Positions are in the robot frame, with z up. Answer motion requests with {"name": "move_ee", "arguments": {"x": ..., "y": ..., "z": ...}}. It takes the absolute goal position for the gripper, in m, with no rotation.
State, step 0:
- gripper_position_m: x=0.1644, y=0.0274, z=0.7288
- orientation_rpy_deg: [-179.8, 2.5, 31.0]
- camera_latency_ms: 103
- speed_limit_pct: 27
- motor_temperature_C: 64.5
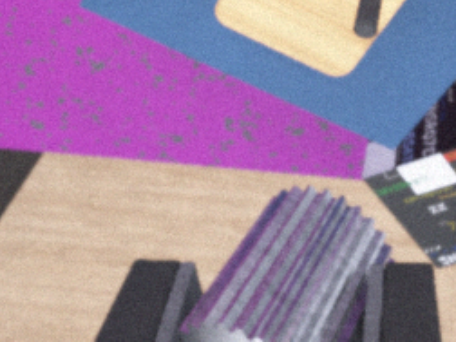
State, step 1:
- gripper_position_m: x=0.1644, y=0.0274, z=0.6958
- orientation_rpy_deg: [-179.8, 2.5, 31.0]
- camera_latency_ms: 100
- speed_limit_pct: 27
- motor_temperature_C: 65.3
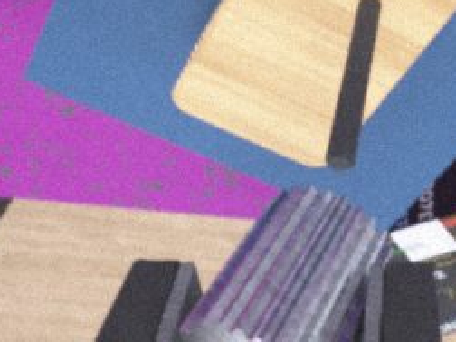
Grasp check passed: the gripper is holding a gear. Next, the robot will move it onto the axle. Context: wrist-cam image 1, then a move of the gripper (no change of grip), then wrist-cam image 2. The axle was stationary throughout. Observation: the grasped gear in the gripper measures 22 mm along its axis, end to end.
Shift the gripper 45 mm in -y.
{"name": "move_ee", "arguments": {"x": 0.1644, "y": -0.0176, "z": 0.6958}}

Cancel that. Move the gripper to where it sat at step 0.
{"name": "move_ee", "arguments": {"x": 0.1644, "y": 0.0274, "z": 0.7288}}
